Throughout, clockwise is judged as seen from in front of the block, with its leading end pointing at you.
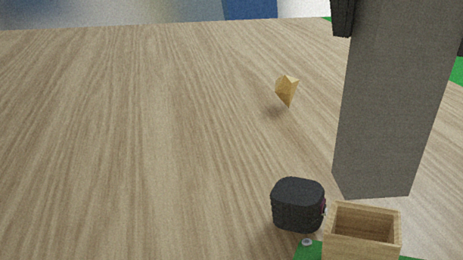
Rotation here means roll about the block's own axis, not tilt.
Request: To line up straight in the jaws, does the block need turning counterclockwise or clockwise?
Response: Counterclockwise
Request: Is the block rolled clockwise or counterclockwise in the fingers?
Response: Clockwise
